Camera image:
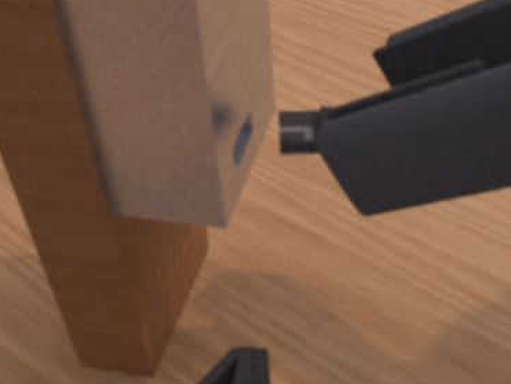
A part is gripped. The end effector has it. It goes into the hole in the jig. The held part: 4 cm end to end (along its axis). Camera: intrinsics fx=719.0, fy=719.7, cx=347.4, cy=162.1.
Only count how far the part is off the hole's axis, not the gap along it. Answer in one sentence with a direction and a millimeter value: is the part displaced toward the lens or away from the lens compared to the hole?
It is displaced 4.1 mm away from the lens.
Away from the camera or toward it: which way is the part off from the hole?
away
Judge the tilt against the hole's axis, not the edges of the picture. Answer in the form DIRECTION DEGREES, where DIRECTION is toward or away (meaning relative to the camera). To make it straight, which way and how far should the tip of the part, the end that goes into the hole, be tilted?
away 12.4
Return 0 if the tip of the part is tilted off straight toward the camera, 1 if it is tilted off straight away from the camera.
0
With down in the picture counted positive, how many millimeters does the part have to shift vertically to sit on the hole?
2.0 mm
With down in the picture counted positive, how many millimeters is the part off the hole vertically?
-2.0 mm
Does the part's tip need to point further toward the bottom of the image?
No
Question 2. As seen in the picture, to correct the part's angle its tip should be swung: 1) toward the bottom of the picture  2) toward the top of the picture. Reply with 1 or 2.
2
